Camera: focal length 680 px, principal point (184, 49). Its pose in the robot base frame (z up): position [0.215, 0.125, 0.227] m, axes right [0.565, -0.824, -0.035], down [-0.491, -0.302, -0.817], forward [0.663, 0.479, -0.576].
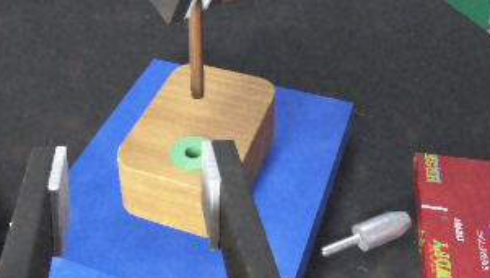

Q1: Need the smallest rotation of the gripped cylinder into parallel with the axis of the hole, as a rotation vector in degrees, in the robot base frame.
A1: [0, 0, 0]
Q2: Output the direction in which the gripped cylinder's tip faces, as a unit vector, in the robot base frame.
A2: [0.00, 0.00, -1.00]
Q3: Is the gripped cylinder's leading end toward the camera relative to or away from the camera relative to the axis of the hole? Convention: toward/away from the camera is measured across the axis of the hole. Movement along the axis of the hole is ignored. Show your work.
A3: Tip at (197, 95), hole at (193, 152)
Gap along the axis ≈ 29.3 mm
Pushed straight in, it lands at (199, 155)
Its miss has a component of 3.5 px toward the camera
Scale that way ≈ 1.86 px/mm
Offset = 3.5 / 1.86 = 1.9 mm
=> toward
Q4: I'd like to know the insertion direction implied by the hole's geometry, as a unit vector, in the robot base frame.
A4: [0.00, 0.00, -1.00]
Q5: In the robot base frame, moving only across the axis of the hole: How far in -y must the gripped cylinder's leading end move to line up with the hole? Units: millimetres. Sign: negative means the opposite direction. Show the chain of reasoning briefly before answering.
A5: Move right ≈ -2.4 mm, along [0.57, -0.82, 0.00]
Move away from the camera ≈ 1.9 mm, along [0.82, 0.57, 0.00]
y: -2.4 × -0.82 + 1.9 × 0.57 = 3.1 mm
=> -3.1
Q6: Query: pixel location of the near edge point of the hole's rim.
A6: (193, 158)
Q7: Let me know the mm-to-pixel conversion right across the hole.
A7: 2.6
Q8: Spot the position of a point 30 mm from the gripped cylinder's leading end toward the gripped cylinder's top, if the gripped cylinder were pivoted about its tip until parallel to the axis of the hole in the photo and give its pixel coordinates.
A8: (195, 23)
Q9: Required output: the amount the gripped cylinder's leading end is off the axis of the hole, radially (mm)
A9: 3.1 mm
